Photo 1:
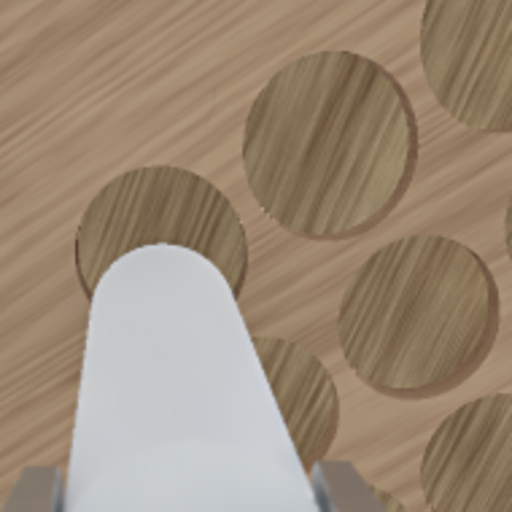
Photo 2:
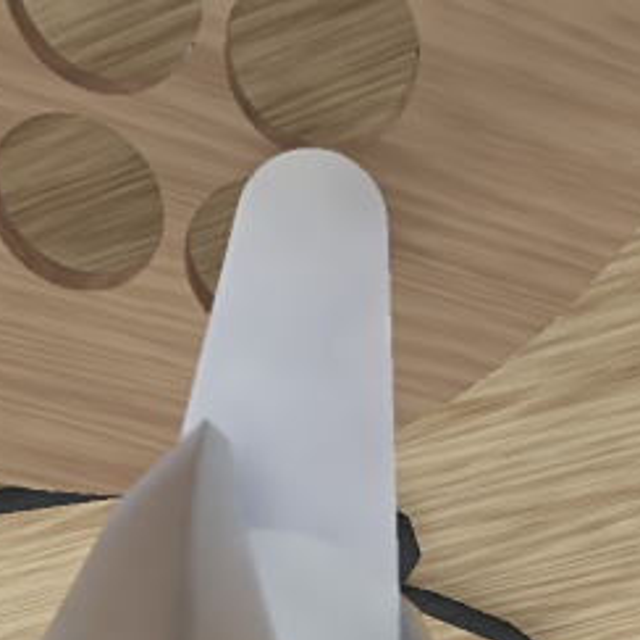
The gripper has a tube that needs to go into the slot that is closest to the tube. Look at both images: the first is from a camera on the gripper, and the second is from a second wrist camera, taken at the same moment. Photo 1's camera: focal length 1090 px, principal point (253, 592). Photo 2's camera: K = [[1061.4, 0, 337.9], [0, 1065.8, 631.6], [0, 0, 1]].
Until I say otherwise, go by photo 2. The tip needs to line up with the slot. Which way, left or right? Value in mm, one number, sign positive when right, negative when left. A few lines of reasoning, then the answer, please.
Tip at (312, 224), slot at (269, 262)
Gap along the axis ≈ 0.4 mm
Pushed straight in, it lands at (312, 223)
Its miss has a component of 37.8 px right
Scale that way ≈ 6.54 px/mm
Offset = 37.8 / 6.54 = 5.8 mm
Answer: -5.8

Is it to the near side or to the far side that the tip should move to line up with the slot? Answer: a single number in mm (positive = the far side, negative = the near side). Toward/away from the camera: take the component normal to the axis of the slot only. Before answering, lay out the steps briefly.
Tip at (312, 224), slot at (269, 262)
Gap along the axis ≈ 0.4 mm
Pushed straight in, it lands at (312, 223)
Its miss has a component of 45.0 px to the near side
Scale that way ≈ 6.4 px/mm
Offset = 45.0 / 6.4 = 7.0 mm
Answer: +7.0

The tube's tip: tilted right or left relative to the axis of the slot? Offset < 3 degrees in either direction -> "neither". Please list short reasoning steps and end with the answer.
Tip at (312, 224)
50 mm back along its center line: (294, 391)
If it were straight, that would be at (298, 394)
The difference has a component of 4.0 px left
At about 8.6 px/mm, that's 4.0 / 8.6 = 0.5 mm
Its rear end leans asin(0.5 / 50) = 1° that way, so its tip points right
Answer: neither
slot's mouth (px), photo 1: (162, 257)
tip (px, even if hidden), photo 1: (163, 317)
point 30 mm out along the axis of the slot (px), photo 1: (165, 299)
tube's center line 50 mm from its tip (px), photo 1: (175, 414)
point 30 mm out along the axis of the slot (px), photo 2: (255, 356)
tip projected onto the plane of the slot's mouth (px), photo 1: (163, 316)
